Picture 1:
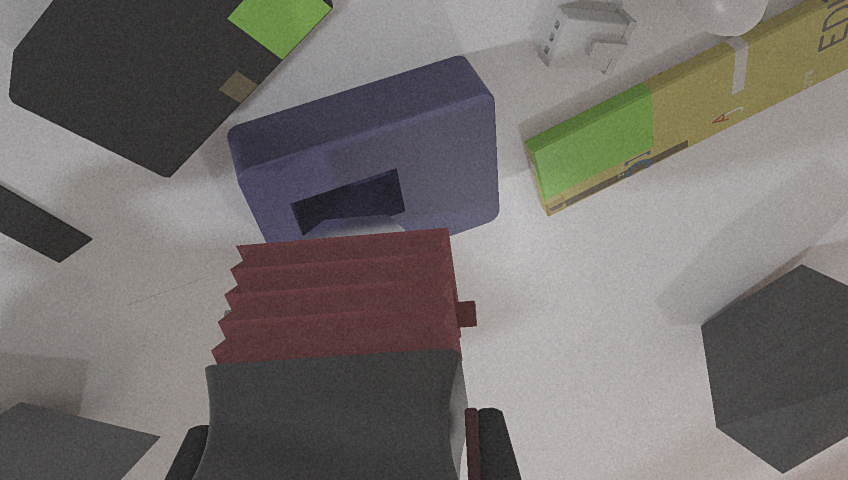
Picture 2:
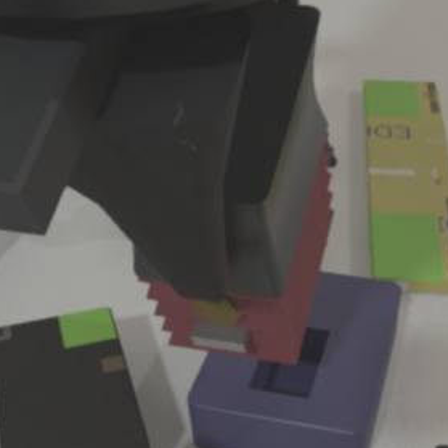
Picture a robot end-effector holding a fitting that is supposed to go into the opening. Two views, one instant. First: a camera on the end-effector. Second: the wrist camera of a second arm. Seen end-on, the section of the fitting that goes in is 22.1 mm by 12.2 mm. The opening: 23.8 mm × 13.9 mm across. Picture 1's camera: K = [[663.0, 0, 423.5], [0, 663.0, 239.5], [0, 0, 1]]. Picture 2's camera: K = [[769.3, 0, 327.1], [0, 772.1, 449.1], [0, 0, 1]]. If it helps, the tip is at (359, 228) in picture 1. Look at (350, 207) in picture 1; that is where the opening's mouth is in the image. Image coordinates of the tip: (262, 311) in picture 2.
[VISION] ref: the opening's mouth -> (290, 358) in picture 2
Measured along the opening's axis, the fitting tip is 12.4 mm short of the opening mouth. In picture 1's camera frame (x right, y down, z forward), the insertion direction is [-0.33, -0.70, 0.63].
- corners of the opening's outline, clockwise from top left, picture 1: (289, 203), (396, 167), (405, 211), (306, 245)
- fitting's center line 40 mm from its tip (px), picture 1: (345, 413)
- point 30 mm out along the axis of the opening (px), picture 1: (391, 312)
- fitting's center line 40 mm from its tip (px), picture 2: (231, 182)
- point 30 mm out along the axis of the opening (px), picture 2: (290, 246)
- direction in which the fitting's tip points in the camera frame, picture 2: [0.06, 0.39, 0.92]
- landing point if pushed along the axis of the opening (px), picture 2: (264, 354)
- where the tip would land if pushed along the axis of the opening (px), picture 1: (343, 188)

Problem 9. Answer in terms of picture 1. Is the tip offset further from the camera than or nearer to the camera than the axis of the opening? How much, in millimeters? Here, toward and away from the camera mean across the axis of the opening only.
nearer, 6.2 mm

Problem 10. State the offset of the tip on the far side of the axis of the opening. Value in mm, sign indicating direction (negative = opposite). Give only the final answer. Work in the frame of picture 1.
-6.2

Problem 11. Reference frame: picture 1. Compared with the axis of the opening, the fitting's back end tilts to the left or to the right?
left

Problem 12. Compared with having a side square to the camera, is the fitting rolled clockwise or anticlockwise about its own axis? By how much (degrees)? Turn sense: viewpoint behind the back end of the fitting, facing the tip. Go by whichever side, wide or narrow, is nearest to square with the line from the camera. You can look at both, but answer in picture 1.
anticlockwise, 14°
